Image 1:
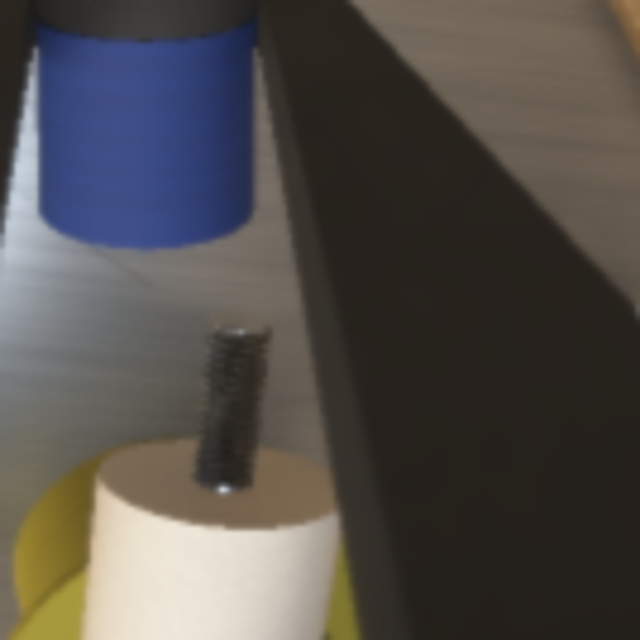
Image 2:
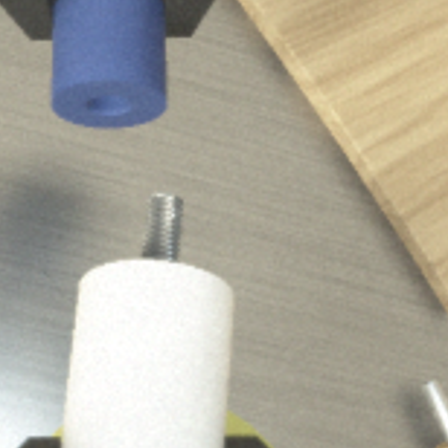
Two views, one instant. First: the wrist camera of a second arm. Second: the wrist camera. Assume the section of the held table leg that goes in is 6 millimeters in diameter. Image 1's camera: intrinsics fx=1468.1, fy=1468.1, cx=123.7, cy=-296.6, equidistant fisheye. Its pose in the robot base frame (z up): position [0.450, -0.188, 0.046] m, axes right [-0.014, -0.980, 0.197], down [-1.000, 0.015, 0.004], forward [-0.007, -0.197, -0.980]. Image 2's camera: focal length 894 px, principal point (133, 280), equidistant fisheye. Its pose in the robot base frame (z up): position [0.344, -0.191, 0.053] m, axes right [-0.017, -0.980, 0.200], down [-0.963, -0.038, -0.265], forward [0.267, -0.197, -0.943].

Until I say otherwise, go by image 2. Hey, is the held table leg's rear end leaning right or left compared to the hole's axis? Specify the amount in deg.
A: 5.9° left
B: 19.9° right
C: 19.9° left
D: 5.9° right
A

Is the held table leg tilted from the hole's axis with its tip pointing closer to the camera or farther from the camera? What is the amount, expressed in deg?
10.9° farther

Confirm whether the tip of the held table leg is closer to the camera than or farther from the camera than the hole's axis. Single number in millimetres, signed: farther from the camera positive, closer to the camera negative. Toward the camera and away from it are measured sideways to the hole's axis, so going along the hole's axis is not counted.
5.9
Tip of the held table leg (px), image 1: (241, 320)
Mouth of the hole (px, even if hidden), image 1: (146, 207)
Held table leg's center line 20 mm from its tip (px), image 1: (217, 518)
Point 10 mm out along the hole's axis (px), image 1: (147, 312)
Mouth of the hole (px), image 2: (109, 105)
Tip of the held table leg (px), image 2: (165, 200)
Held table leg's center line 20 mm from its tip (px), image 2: (154, 318)
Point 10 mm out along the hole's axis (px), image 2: (109, 165)
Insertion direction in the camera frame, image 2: [-0.01, -0.97, 0.24]
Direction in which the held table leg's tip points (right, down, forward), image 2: [0.09, -0.91, 0.41]
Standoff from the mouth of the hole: 13.9 mm
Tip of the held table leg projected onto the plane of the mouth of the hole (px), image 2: (163, 120)
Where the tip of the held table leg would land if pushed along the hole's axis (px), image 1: (244, 181)
